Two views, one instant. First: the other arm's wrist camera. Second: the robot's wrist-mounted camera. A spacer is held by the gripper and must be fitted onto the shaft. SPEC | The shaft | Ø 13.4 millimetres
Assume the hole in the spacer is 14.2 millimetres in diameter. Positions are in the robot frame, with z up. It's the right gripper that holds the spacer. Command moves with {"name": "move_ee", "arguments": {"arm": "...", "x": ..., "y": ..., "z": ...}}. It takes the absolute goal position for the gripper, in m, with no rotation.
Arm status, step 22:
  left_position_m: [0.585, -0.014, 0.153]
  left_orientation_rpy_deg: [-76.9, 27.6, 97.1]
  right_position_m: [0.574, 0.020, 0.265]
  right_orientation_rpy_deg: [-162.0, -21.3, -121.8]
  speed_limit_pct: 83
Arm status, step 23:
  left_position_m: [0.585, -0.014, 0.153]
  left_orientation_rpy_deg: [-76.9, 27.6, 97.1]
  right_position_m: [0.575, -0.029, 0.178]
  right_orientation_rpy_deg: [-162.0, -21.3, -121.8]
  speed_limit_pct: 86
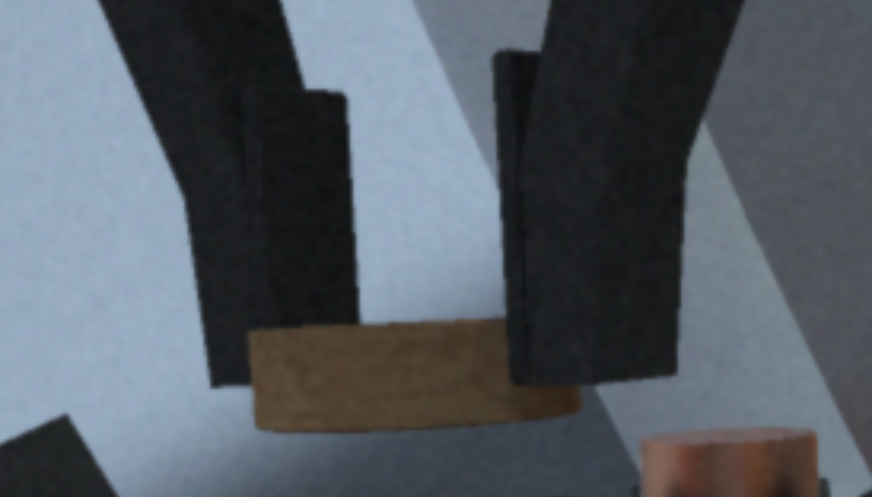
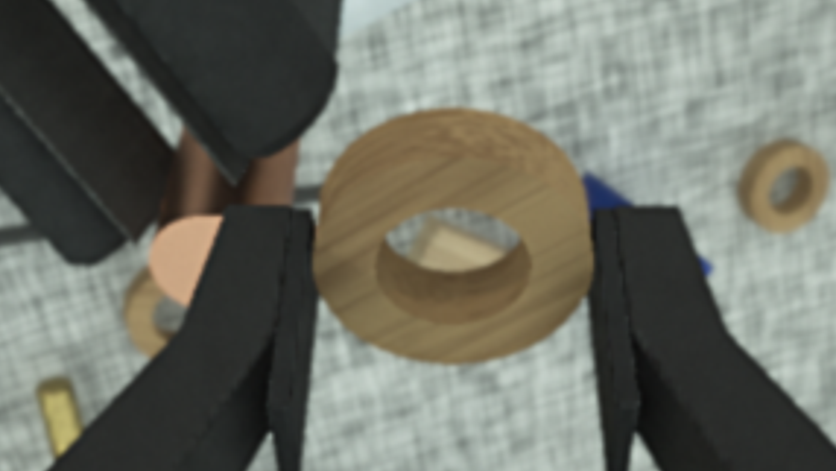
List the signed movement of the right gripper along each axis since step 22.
[0.001, -0.049, -0.087]
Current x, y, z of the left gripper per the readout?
[0.585, -0.014, 0.153]
